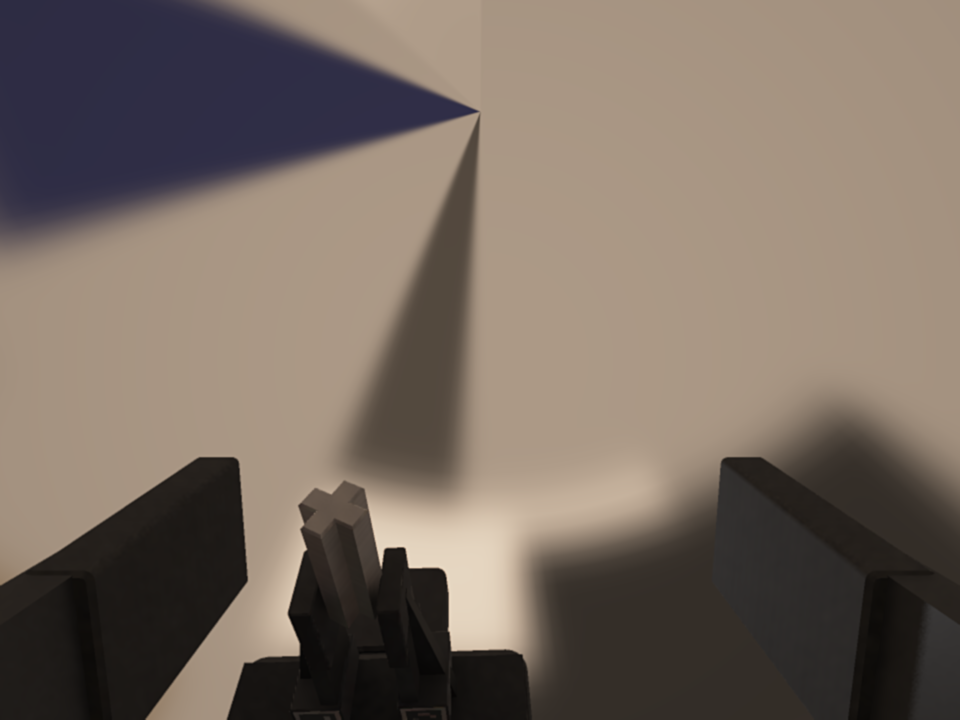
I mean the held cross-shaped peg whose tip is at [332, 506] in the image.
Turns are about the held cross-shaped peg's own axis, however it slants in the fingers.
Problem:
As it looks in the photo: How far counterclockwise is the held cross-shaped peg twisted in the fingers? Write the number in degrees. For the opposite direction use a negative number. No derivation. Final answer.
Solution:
-28
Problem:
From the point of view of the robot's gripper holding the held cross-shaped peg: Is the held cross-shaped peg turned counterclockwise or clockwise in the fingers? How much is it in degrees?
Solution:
28° counterclockwise
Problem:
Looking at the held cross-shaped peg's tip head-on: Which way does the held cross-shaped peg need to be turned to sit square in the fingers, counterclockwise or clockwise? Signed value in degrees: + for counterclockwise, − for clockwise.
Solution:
28
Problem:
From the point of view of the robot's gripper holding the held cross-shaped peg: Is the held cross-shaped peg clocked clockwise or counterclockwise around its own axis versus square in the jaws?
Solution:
counterclockwise
